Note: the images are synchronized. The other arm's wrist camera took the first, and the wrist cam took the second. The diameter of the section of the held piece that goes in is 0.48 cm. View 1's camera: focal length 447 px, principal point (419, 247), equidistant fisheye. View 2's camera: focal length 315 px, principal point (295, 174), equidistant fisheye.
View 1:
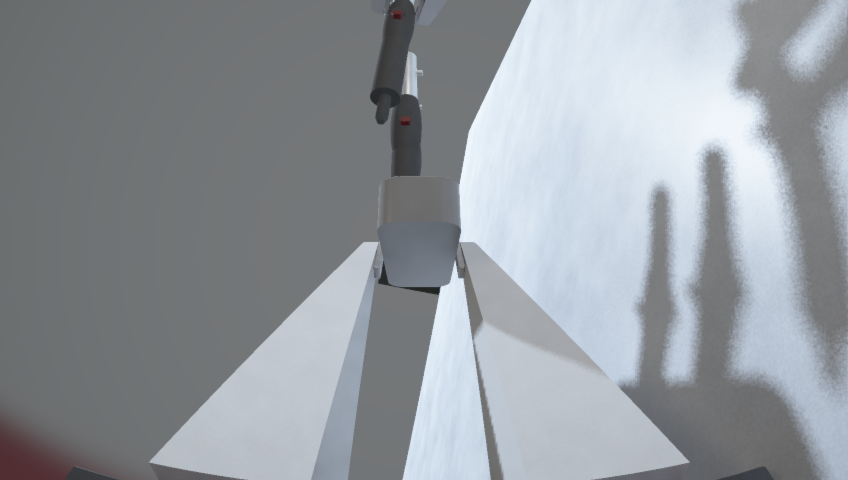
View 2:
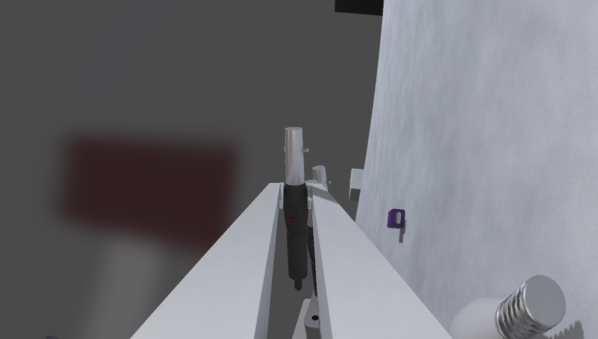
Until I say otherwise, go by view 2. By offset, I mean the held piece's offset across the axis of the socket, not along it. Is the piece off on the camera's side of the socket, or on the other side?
the other side
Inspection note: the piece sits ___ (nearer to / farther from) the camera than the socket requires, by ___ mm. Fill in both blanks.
Farther from, 1.1 mm
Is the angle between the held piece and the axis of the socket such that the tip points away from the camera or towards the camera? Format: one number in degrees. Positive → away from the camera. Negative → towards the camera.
-1
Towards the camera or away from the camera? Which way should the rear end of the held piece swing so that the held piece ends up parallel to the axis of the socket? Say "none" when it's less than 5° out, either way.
none
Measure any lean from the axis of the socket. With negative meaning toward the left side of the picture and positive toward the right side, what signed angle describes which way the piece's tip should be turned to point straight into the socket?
+5°
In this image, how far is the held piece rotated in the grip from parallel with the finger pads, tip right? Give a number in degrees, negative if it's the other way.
2
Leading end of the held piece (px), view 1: (380, 122)
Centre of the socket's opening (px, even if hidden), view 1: (402, 189)
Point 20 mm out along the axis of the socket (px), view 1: (403, 140)
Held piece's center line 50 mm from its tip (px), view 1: (396, 35)
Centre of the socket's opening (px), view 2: (315, 317)
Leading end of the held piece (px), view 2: (298, 289)
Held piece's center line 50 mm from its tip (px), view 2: (296, 219)
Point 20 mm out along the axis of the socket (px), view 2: (312, 296)
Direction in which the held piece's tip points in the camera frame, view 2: [0.03, 0.94, 0.33]
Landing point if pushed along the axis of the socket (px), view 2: (303, 318)
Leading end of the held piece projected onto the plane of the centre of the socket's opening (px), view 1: (377, 187)
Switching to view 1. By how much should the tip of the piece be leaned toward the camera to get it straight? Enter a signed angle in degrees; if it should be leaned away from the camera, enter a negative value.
-2°
